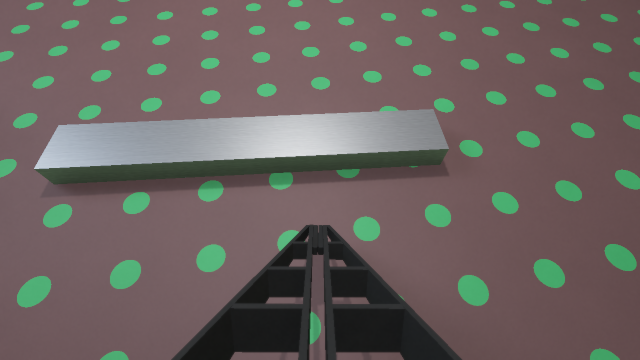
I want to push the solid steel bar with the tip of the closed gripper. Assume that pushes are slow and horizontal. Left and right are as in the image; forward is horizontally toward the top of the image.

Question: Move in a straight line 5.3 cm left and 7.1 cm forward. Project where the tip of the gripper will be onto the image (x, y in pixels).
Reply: [239, 132]

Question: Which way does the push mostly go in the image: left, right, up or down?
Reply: up

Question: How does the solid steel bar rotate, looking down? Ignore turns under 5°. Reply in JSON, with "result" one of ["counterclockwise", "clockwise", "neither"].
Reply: {"result": "neither"}

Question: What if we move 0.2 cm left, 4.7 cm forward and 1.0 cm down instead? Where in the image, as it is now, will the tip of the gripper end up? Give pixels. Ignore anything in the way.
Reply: [315, 169]
